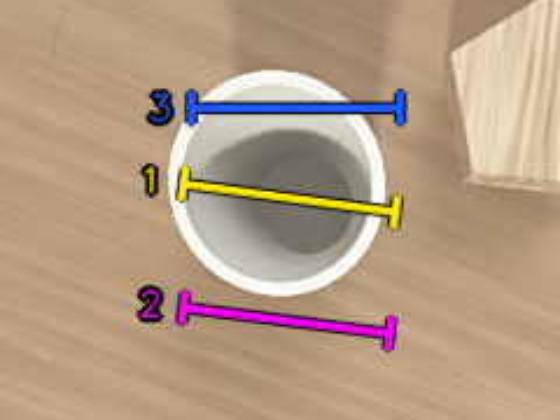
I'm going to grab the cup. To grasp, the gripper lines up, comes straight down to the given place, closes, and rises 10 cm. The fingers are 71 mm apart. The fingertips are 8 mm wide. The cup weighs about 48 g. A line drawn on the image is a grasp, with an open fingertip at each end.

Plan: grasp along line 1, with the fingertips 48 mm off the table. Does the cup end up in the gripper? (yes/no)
yes
